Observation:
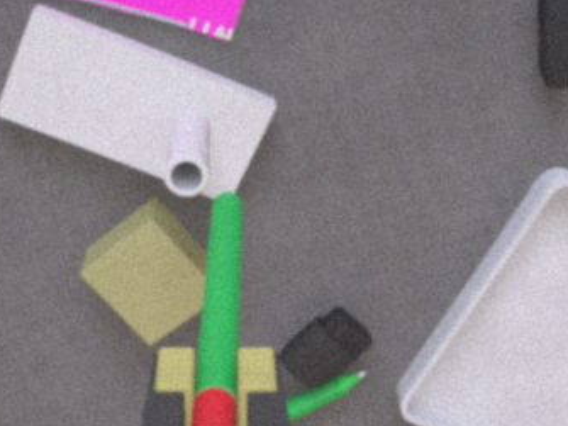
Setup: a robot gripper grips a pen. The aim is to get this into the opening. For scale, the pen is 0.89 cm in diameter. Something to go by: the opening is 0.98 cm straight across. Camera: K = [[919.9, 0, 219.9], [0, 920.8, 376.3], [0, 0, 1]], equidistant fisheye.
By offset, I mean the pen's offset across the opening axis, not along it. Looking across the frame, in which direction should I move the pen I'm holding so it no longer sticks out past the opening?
To the left.

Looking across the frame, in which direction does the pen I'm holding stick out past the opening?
To the right.

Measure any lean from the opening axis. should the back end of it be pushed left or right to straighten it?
right

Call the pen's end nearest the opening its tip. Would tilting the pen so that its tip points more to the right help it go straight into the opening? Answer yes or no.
no

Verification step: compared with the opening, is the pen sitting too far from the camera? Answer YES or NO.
YES
